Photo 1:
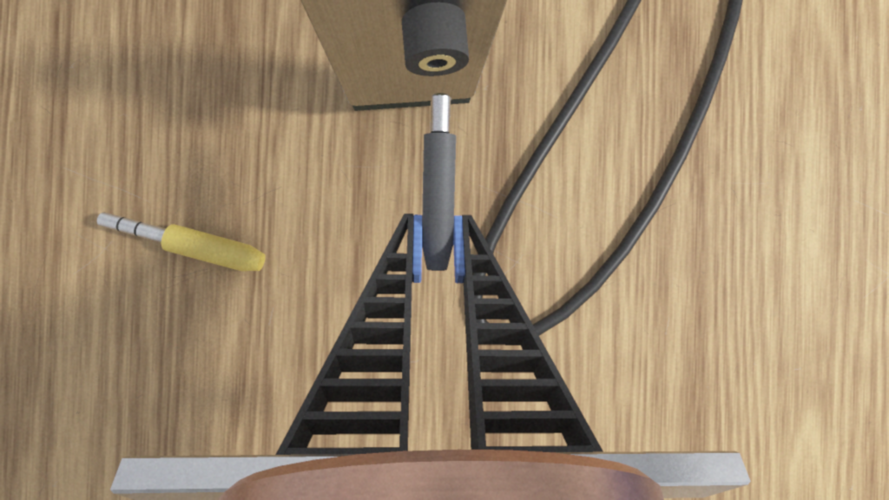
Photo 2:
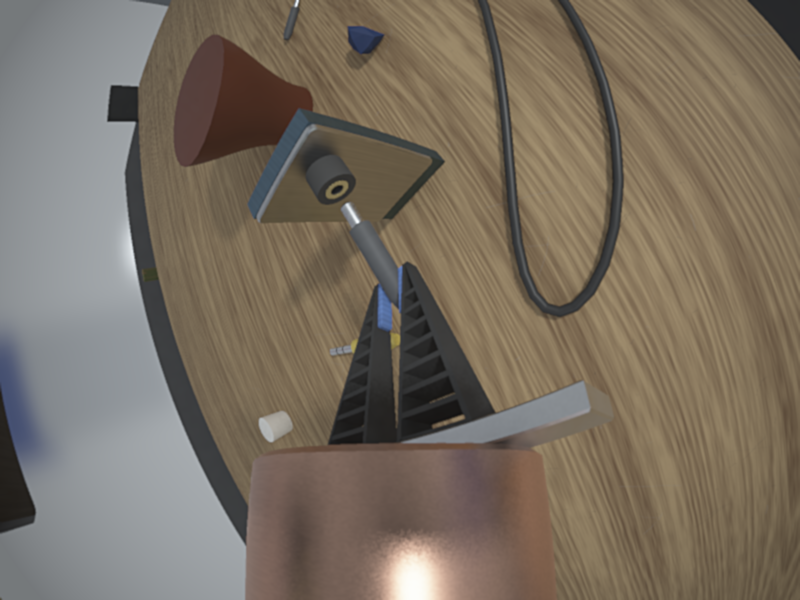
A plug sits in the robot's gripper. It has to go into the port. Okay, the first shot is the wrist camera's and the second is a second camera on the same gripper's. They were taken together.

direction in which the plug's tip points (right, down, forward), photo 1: [0.02, -1.00, -0.09]
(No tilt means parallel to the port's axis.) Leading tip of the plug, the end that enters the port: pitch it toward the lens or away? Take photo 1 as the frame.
Away
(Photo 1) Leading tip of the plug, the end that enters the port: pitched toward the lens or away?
Toward the lens
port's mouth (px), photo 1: x=437, y=63
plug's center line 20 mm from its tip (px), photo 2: x=371, y=246
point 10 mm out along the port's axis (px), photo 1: x=440, y=99
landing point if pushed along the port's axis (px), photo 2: x=335, y=189
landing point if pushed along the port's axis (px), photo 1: x=438, y=62
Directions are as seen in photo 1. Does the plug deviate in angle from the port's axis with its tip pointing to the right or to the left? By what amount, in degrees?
7° right
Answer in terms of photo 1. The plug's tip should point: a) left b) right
a
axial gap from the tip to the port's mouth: 9 mm
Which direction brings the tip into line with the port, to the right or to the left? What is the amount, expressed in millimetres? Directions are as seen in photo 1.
0 mm
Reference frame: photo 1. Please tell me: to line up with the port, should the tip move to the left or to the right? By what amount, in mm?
0 mm
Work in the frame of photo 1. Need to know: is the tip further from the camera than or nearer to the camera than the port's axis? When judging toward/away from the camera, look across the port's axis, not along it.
nearer
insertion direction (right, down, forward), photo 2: [-0.53, -0.82, 0.22]
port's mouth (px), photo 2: x=337, y=189
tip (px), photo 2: x=346, y=204
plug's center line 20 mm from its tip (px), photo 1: x=439, y=168
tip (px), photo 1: x=440, y=94
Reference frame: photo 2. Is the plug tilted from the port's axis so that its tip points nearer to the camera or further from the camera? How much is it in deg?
8° nearer
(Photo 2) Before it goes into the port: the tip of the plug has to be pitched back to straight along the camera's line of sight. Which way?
Away from the lens
